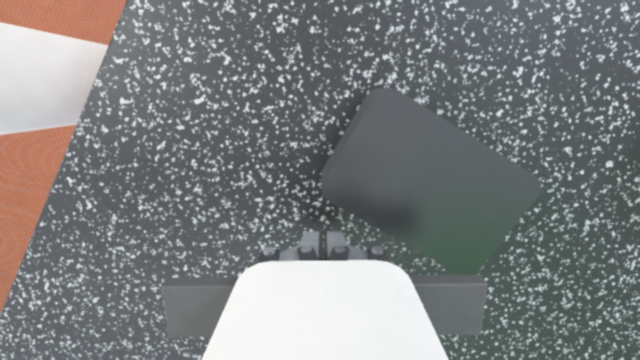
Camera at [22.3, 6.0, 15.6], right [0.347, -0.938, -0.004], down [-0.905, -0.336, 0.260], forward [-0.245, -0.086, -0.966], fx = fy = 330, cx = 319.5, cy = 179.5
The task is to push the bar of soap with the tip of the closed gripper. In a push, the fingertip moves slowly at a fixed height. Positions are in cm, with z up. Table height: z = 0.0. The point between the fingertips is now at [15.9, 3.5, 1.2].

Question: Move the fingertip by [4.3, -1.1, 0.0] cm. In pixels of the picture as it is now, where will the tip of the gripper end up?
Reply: [378, 166]

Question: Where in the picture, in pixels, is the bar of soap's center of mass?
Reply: [422, 181]

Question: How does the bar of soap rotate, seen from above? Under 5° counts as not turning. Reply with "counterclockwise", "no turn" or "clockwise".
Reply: clockwise
